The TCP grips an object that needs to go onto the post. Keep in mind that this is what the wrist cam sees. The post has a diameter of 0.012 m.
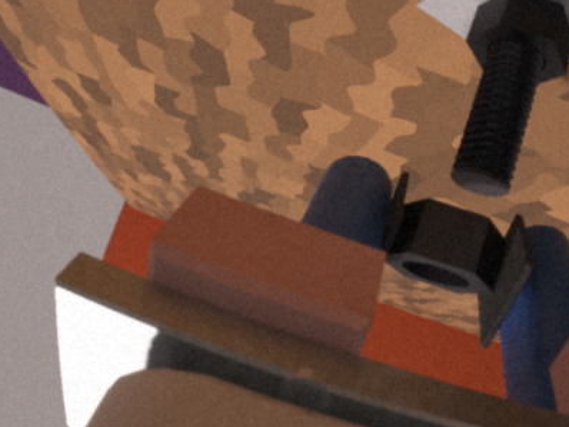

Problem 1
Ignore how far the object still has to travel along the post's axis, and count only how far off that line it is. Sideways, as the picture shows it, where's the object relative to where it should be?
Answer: Too far left

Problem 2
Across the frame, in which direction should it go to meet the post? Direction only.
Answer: right

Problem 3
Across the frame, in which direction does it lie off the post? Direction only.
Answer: left

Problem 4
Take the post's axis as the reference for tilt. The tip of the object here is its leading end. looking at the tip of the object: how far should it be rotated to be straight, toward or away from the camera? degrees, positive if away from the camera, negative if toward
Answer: -2°
